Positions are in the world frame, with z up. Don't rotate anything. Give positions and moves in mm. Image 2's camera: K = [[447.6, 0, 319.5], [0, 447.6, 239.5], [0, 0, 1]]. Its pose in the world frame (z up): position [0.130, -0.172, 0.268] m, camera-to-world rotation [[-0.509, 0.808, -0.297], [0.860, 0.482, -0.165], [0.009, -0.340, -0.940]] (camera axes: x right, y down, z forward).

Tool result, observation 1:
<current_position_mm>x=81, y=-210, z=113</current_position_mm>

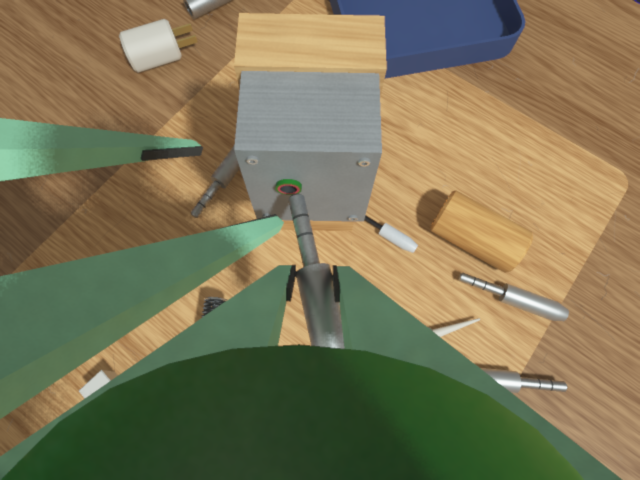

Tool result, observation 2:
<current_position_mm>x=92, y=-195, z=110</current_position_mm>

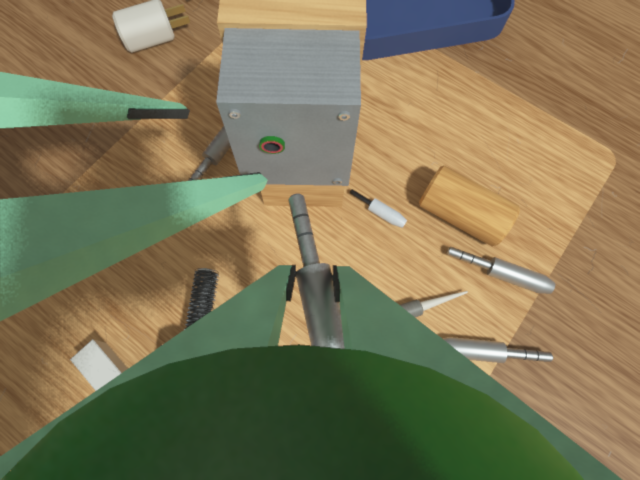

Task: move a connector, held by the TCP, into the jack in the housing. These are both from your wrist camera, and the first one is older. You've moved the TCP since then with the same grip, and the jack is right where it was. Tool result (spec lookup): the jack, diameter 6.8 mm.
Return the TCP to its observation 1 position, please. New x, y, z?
x=81, y=-210, z=113
